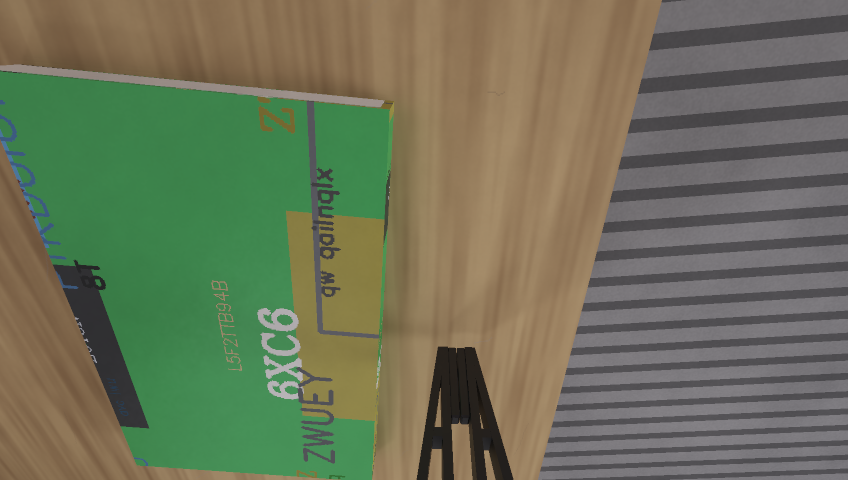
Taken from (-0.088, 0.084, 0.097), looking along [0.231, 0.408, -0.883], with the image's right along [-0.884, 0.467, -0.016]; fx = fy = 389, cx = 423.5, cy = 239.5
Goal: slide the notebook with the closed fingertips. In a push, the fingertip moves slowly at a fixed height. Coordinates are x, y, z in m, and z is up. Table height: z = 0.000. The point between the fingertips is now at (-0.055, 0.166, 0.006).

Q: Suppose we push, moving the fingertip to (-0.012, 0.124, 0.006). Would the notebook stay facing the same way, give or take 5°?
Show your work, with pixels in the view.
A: The push goes from (455, 351) to (262, 304).
In the view, it goes mostly left.
The center of mass is at (238, 322).
The push's line passes above the center of mass.
Pushing left, above the center of mass, turns it counterclockwise.
Answer: No

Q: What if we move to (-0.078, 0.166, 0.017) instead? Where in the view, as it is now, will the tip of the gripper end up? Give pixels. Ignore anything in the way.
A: (535, 351)
